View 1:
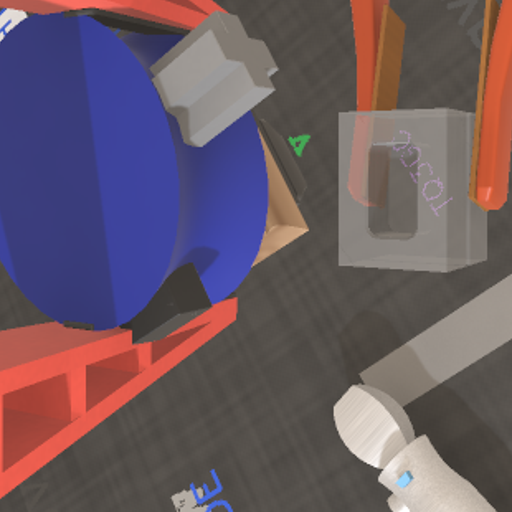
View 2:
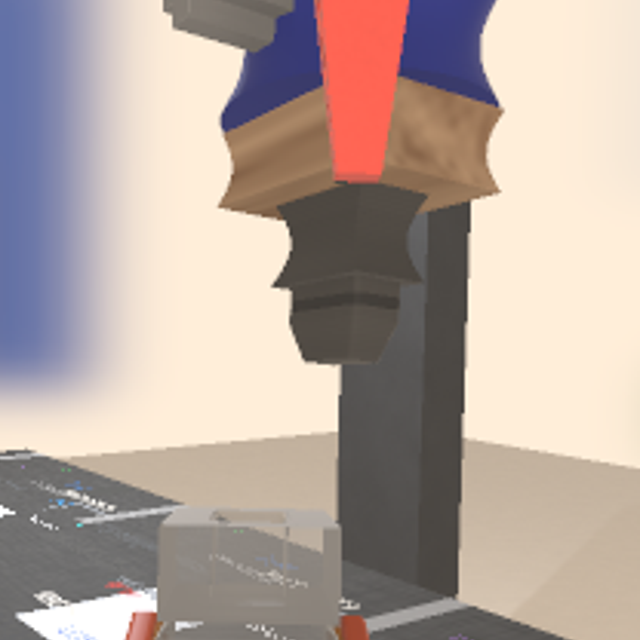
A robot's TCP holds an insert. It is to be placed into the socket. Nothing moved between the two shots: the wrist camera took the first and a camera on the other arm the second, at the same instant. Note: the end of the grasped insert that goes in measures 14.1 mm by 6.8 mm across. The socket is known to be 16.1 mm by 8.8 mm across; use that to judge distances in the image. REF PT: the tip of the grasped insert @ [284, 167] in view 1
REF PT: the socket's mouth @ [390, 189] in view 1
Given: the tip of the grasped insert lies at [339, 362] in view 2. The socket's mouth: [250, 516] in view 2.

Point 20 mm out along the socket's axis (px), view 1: [338, 192]
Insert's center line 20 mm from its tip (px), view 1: [206, 167]
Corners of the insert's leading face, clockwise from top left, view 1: [260, 149], [281, 134], [308, 186], [286, 201]
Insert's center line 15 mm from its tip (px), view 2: [347, 238]
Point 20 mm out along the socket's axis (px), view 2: [254, 352]
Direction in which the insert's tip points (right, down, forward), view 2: [-0.07, 0.99, -0.08]
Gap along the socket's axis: 19 mm
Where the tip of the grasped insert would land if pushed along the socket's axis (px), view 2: [336, 520]
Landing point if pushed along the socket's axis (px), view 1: [337, 168]

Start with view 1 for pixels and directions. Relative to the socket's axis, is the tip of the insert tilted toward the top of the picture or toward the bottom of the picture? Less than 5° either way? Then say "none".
none

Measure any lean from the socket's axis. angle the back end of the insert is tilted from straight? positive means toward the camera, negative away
-2°

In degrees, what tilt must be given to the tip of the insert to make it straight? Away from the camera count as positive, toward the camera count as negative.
+2°

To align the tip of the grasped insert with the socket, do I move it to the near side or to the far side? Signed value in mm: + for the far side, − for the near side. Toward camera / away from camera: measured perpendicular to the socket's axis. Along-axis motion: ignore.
-10

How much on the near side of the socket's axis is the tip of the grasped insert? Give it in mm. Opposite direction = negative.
-10

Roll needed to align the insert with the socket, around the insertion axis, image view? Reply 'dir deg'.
cw 31

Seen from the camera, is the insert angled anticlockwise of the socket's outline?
Yes

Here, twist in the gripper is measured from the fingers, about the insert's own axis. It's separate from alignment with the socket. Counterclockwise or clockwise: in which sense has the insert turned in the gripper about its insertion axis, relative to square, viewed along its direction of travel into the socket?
Counterclockwise

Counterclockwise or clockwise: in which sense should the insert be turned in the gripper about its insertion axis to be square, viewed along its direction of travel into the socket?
Clockwise

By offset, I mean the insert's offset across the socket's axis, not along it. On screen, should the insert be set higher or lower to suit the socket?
lower
